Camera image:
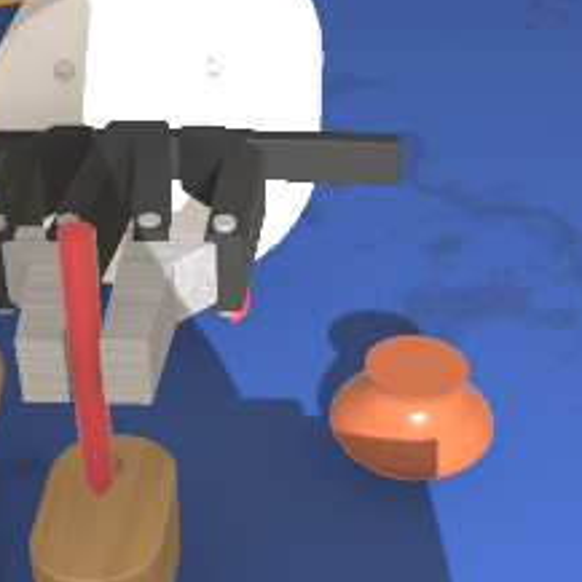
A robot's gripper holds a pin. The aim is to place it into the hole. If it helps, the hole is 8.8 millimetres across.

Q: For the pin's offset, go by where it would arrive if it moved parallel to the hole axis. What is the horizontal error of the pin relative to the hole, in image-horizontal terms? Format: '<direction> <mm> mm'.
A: left 0.9 mm

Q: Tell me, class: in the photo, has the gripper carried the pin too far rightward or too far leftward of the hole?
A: It has carried it too far leftward.

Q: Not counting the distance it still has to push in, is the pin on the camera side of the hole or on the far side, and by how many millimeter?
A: On the camera side, 9.9 mm.

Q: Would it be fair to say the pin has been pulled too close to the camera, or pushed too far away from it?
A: pulled

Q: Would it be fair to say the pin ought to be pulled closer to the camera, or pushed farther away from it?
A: pushed
